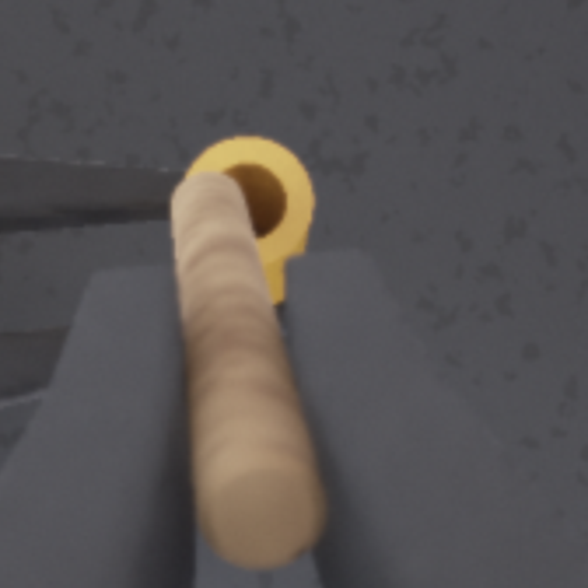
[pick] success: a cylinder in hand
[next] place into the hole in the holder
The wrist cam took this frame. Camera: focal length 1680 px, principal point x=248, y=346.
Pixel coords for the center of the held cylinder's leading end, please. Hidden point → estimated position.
x=208, y=205
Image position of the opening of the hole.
x=247, y=201
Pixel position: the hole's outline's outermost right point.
x=287, y=201
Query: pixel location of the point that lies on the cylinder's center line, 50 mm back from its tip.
x=236, y=363
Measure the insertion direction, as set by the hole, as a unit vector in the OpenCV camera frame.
[-0.01, 0.12, 0.99]
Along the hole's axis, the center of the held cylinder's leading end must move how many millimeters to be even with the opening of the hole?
Hard to tell when looking along the axis: probably 0 to 9 mm. A look from the side would help.
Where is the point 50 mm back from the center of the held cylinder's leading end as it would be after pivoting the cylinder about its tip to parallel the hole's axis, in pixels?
x=194, y=58
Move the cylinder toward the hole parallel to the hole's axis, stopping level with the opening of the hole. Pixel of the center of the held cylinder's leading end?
x=208, y=211
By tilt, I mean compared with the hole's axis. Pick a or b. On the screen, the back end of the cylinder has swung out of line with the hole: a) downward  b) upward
a
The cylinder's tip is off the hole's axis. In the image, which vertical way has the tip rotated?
Up
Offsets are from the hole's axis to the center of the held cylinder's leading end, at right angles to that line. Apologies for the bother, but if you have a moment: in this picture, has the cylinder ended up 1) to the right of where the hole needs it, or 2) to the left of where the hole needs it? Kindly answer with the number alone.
2
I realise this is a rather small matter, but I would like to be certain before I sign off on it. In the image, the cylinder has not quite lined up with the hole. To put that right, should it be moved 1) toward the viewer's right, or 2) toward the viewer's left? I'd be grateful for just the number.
1
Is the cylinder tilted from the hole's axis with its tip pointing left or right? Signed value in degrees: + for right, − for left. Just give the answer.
-3
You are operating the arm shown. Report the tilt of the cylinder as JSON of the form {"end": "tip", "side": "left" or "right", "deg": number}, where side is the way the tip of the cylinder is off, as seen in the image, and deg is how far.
{"end": "tip", "side": "left", "deg": 3}
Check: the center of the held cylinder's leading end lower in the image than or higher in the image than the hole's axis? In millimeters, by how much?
Lower, 1 mm
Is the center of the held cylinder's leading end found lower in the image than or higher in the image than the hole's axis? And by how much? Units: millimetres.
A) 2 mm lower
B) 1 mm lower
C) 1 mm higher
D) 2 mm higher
B
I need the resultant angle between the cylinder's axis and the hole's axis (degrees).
25 degrees
